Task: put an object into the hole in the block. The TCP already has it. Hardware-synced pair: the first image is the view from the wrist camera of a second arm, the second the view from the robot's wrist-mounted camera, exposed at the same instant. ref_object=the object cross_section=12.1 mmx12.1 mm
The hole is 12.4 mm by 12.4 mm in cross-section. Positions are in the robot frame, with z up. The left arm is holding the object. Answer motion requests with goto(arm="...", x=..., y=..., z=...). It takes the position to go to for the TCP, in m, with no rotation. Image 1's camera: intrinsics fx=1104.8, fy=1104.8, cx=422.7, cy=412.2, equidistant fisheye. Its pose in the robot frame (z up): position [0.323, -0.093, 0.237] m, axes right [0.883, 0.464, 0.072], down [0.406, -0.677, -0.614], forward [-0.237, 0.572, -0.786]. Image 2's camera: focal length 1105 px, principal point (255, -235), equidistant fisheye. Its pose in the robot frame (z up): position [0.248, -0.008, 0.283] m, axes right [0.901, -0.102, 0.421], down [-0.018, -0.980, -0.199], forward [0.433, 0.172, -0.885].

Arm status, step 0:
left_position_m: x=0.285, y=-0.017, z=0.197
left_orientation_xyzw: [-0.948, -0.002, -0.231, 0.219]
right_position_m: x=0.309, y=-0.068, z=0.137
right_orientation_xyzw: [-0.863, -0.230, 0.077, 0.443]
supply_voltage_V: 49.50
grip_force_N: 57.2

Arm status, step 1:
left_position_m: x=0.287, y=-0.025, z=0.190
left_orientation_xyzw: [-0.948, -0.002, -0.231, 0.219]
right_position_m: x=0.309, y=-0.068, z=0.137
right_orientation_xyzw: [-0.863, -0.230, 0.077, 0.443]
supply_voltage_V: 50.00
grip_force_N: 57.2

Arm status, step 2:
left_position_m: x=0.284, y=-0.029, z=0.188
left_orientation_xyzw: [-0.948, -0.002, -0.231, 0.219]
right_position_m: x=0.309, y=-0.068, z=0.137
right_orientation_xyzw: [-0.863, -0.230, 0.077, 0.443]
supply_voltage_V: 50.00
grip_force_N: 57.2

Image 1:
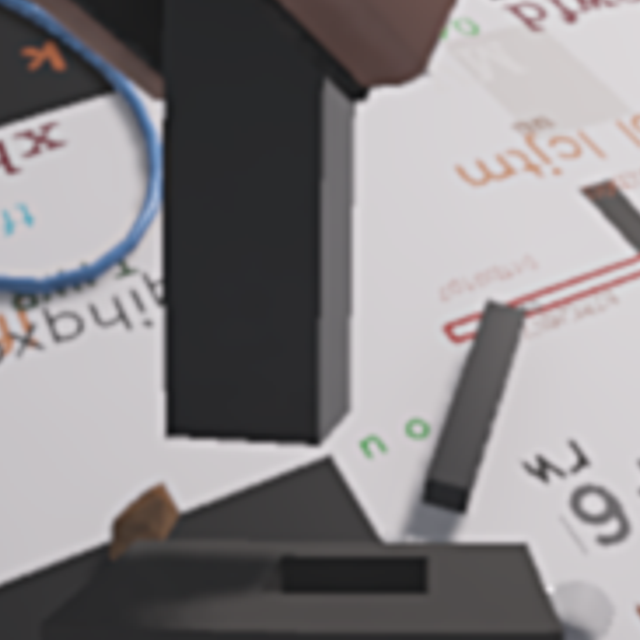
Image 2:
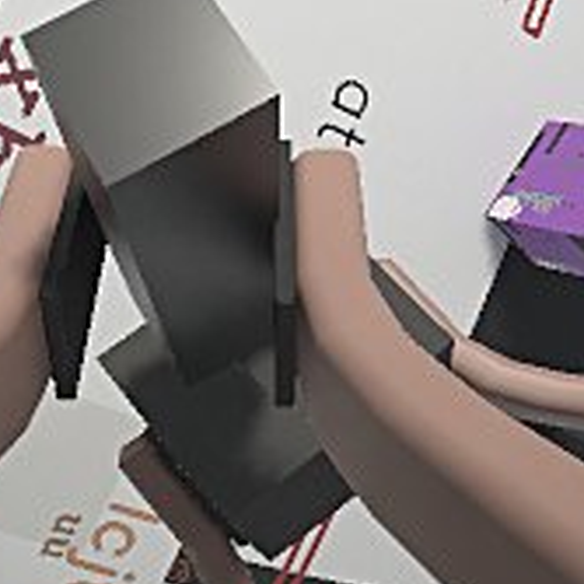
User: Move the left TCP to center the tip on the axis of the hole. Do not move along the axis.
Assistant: goto(arm="left", x=0.291, y=-0.027, z=0.190)
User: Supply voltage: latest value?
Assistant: 50.00 V
